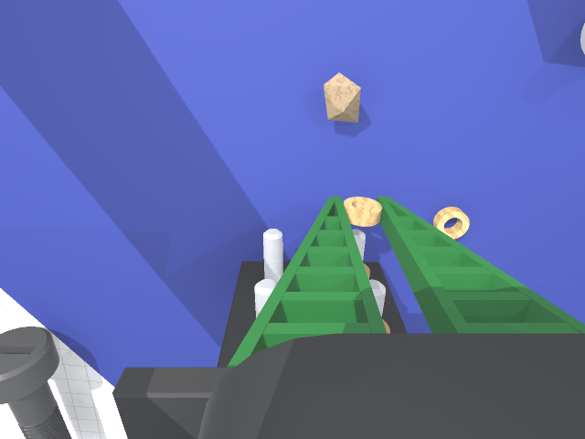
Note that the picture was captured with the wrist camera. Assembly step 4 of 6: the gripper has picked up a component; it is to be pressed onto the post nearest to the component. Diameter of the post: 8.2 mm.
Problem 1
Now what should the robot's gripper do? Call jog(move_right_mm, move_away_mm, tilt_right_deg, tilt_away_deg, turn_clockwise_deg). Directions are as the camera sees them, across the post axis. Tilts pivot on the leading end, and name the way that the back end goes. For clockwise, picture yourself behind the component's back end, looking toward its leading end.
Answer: jog(-1.3, -0.3, -3, 1, 0)
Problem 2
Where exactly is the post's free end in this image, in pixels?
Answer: [356, 231]
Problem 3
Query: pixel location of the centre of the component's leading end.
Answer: [360, 217]
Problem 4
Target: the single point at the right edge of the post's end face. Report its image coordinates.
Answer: [362, 232]
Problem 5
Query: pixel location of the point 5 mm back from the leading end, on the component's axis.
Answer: [362, 206]
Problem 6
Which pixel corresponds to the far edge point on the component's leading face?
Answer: [361, 209]
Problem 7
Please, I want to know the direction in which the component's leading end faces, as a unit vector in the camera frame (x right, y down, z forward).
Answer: [-0.05, 0.88, 0.47]
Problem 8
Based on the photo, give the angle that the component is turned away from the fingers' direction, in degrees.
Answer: 88
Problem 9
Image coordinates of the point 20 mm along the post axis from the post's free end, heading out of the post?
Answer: [360, 187]
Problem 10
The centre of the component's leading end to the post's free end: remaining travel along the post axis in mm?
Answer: 6.7 mm
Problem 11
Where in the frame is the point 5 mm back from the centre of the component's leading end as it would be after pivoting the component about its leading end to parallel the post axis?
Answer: [362, 206]
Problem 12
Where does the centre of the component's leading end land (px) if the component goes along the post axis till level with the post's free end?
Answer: [359, 232]
